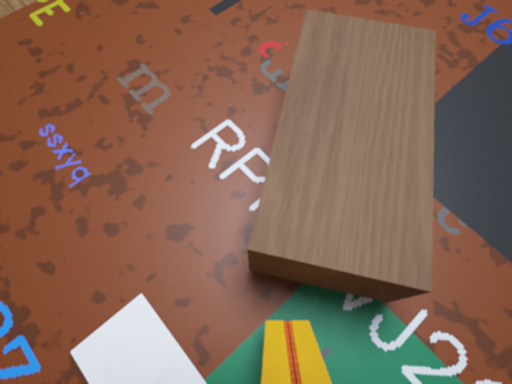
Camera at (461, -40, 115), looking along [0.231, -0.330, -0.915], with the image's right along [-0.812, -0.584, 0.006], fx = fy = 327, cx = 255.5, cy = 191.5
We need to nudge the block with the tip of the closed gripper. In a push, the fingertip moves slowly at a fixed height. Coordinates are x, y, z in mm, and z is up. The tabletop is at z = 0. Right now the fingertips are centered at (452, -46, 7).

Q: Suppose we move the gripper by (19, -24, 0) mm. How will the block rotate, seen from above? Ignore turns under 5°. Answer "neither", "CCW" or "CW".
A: CW
